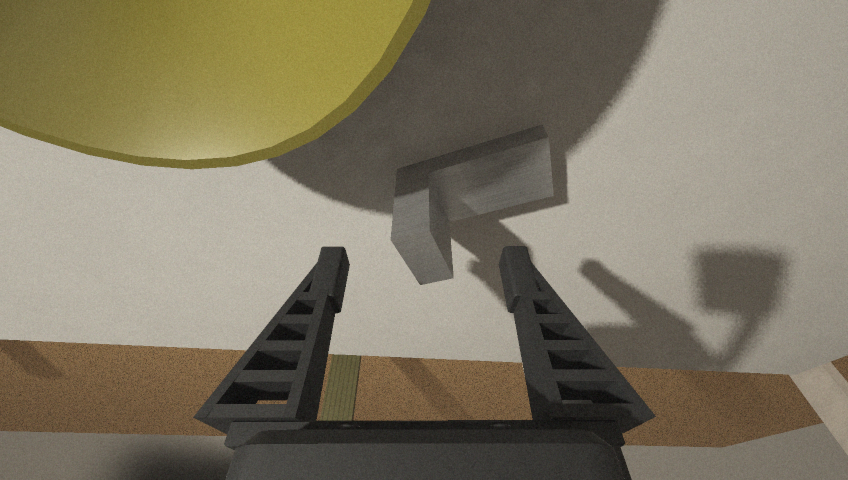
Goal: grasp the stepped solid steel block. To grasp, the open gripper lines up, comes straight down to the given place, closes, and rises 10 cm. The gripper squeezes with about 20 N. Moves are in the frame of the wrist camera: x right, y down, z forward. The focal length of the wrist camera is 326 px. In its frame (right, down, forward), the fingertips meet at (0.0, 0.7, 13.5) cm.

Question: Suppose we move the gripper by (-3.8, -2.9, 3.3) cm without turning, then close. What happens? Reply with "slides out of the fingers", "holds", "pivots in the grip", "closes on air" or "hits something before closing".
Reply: hits something before closing

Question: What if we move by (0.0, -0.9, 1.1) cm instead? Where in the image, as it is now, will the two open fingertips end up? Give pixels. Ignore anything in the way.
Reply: (353, 234) and (494, 234)

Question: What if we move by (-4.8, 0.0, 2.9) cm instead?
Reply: (264, 253) and (390, 252)

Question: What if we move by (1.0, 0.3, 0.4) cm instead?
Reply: (372, 262) and (521, 261)

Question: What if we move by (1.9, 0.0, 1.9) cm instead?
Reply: (398, 253) and (531, 253)
